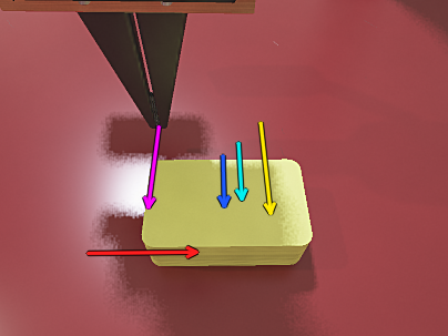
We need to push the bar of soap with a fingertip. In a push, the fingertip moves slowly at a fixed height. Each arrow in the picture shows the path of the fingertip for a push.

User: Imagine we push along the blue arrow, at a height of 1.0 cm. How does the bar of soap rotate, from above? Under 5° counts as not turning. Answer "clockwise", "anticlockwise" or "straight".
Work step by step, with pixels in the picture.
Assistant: The push goes from [223, 156] to [224, 206].
In the picture, it goes mostly down.
The center of mass is at [225, 211].
The push's line passes through the center of mass.
Pushing down, through the center of mass, slides it with almost no turn.
Answer: straight
